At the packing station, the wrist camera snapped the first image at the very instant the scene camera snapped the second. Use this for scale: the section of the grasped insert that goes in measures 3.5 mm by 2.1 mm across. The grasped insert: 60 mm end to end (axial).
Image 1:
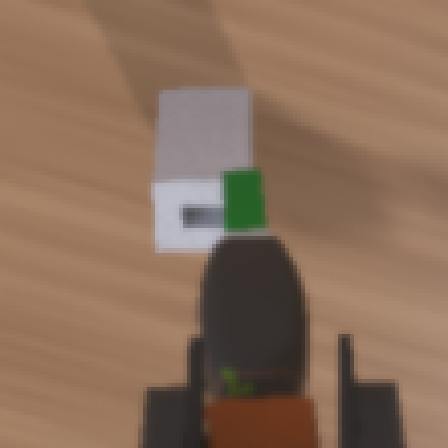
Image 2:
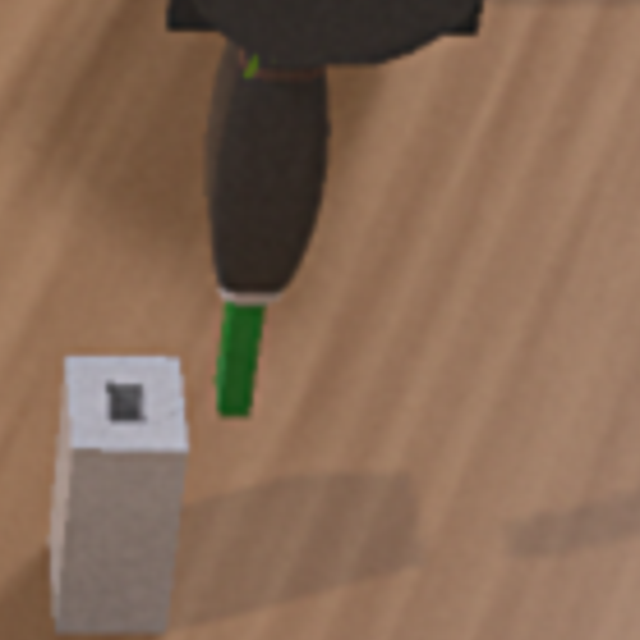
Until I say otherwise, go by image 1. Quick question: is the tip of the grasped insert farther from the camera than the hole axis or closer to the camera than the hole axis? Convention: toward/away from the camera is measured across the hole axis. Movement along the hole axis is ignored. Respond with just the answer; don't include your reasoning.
Closer
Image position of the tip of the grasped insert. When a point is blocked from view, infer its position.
x=241, y=179
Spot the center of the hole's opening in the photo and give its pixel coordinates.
x=202, y=216
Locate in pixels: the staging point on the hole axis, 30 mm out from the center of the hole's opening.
x=195, y=422
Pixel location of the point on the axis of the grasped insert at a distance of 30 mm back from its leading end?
x=258, y=387
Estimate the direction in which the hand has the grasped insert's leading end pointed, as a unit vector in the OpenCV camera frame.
[-0.06, -0.43, 0.90]
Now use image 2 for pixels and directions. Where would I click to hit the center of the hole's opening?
x=126, y=402
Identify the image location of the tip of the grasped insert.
x=232, y=400
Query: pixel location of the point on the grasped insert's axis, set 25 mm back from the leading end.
x=270, y=119
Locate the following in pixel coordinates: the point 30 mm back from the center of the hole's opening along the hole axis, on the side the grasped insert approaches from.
x=163, y=54
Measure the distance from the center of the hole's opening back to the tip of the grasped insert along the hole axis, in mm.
4 mm
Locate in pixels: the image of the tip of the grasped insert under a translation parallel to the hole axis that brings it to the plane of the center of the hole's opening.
x=226, y=443
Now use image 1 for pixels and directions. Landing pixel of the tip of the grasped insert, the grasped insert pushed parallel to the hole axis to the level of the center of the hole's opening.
x=241, y=156
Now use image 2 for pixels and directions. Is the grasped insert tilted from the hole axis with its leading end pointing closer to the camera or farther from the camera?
Farther
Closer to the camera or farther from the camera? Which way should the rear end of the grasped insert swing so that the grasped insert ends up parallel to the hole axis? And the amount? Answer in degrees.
Farther, 2.5 degrees
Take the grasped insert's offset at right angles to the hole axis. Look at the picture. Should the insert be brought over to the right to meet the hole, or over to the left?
left
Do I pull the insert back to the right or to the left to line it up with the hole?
left
